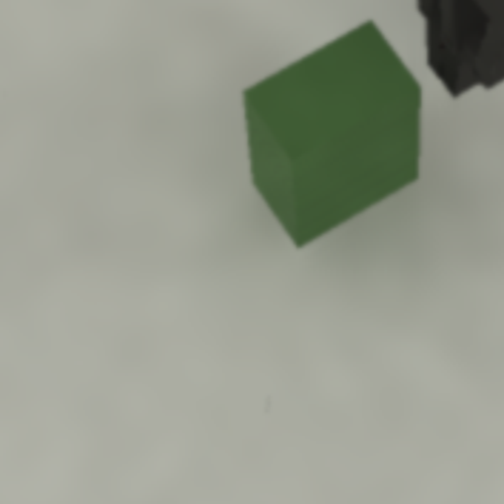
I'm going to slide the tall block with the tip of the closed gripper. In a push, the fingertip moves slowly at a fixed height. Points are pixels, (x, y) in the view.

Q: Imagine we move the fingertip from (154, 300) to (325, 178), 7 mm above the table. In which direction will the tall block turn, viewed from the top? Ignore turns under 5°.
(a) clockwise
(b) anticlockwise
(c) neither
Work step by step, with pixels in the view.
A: In the view, it goes mostly right.
The center of mass is at (333, 136). Projected to the push's height, it's at (335, 171).
The push's line passes through the center of mass.
Pushing right, through the center of mass, slides it with almost no turn.
Answer: c
